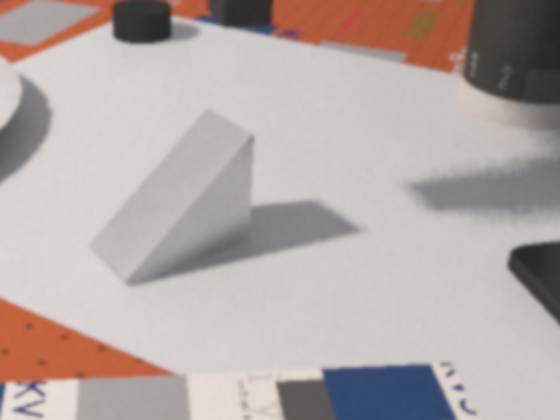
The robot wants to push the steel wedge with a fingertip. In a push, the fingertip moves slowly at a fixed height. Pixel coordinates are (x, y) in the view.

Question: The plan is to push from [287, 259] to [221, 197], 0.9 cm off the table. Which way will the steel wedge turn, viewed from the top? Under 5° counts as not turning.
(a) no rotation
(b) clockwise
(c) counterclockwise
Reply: c
